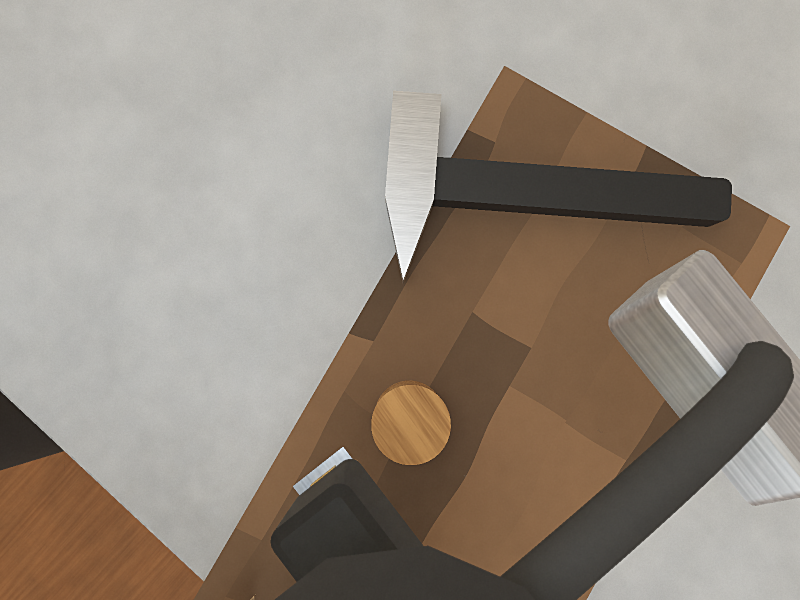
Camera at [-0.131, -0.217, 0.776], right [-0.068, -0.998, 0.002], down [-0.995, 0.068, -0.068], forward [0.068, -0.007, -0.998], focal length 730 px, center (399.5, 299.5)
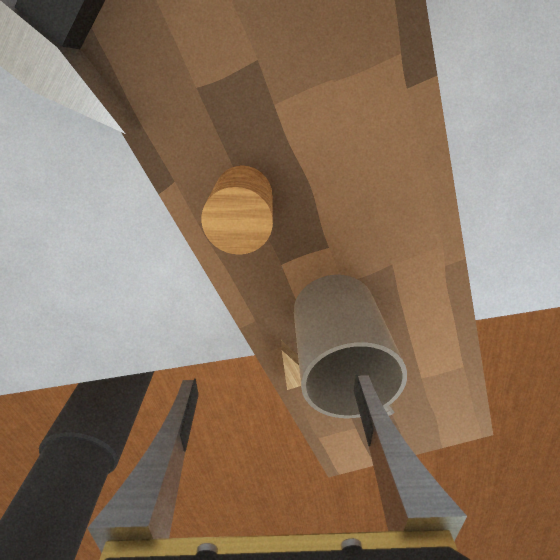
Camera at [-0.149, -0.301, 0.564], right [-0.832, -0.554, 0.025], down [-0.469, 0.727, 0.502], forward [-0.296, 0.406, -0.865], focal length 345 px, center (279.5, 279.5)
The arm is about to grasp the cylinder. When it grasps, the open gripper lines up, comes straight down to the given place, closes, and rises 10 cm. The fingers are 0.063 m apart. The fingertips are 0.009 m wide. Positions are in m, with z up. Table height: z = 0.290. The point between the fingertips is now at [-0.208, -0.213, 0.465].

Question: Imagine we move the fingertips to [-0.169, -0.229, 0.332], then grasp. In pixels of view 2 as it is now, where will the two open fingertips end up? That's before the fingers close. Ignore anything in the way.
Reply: [192, 200] and [284, 199]

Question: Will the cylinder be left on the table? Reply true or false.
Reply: false

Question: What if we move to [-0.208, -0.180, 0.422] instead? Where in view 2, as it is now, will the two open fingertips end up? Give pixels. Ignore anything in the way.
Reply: [183, 362] and [299, 359]

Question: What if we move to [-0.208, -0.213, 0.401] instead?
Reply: [218, 298] and [330, 295]
